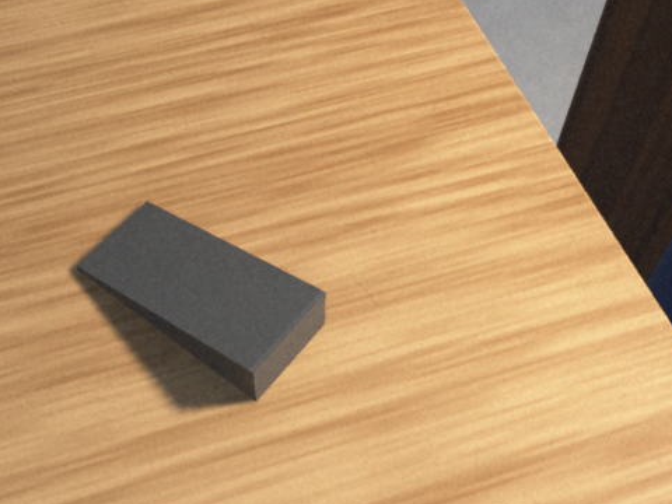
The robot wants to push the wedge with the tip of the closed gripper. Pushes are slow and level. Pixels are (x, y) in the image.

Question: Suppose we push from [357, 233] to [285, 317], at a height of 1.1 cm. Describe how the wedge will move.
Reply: It slides, and turns clockwise by about 15° (seen from above).
